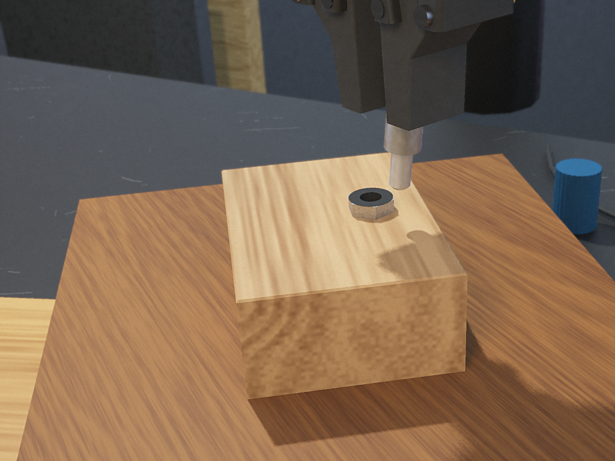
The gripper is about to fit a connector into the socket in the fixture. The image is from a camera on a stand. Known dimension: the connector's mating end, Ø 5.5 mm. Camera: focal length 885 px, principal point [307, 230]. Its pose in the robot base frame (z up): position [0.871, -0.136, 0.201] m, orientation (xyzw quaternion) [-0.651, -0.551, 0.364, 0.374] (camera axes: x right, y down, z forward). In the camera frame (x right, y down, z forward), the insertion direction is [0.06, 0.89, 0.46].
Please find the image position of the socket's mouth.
[370, 197]
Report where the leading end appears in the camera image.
[399, 186]
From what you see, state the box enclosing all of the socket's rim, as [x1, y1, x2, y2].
[359, 192, 381, 201]
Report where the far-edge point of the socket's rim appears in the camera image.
[370, 192]
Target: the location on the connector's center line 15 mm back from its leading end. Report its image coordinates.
[403, 132]
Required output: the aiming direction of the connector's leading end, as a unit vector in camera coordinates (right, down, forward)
[-0.02, 0.86, 0.50]
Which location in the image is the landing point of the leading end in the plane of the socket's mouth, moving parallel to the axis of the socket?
[399, 210]
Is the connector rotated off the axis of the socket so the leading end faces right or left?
left
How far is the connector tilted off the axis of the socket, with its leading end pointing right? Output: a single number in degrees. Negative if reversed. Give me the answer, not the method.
-4.8
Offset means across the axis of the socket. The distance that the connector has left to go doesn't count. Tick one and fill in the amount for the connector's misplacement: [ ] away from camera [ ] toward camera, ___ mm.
Toward camera, 9 mm
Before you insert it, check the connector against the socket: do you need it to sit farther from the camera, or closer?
Farther
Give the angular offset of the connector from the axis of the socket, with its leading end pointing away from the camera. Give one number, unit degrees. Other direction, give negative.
2.8
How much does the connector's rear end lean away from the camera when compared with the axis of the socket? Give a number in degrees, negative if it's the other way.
-2.8
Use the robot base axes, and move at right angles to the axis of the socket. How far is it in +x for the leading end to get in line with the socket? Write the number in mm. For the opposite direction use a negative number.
-10
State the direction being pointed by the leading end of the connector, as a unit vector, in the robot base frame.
[-0.06, -0.07, -1.00]
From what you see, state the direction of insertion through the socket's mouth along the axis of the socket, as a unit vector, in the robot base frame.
[0.00, 0.00, -1.00]
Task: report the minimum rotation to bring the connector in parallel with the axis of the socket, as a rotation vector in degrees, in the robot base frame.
[4, -4, 0]
